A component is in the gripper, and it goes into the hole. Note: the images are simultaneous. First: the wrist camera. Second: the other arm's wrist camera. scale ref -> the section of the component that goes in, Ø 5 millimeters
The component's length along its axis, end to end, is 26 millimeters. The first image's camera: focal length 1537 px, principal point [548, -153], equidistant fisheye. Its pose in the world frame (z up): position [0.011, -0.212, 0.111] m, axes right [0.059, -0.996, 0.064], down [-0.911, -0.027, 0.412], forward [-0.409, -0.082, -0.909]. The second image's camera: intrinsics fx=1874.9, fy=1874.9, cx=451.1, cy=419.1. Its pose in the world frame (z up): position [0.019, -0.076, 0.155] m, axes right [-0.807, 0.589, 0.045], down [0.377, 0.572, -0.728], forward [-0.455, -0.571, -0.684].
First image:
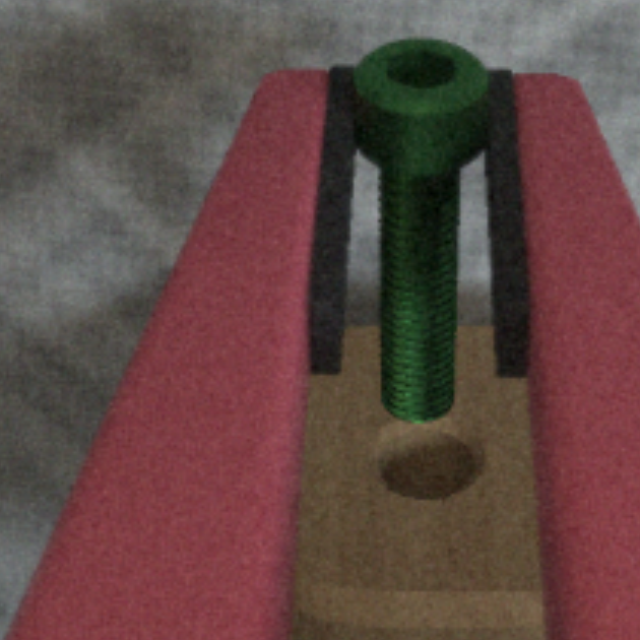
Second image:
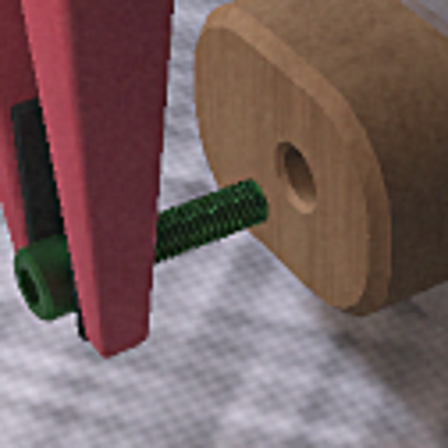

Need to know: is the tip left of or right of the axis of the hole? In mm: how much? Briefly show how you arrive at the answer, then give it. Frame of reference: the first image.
Tip at [417, 399], hole at [426, 456]
Gap along the axis ≈ 5.1 mm
Pushed straight in, it lands at [417, 451]
Its miss has a component of 8.3 px left
Scale that way ≈ 14.73 px/mm
Offset = 8.3 / 14.73 = 0.6 mm
Answer: 0.6 mm left

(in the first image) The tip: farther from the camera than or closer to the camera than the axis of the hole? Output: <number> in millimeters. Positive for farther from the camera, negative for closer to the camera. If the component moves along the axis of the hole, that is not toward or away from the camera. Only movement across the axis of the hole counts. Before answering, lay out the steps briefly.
The first image: tip at [417, 399], hole at [426, 456]
The second image: tip at [257, 200], hole at [295, 177]
Let g be the gap along the axis, d the offset away from the first image's camera, and s the offset to the right in the first image
s ≈ -0.6 mm
In the first image it looks 3.9 mm out along the axis: 0.68 g + 0.73 d = 3.9
In the second image it looks 0.7 mm across the axis (down is positive): 0.76 d - 0.65 s = 0.7
Solving: g = 5.3 mm, d = 0.4 mm
Answer: 0.4

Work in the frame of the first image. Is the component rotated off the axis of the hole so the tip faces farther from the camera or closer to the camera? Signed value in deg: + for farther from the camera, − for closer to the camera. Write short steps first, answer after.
If it were straight, the component would be seen about 45° from end-on
It's seen about 45° from end-on
Its tail end leans 45 - 45 = 0°
Answer: 0
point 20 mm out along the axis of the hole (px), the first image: [428, 230]
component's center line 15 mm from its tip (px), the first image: [419, 224]
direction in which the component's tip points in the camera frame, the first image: [-0.05, 0.91, 0.41]
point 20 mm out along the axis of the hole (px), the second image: [128, 241]
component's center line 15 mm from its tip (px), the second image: [130, 248]
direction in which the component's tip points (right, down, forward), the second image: [0.80, -0.38, 0.46]
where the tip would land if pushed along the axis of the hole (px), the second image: [298, 184]
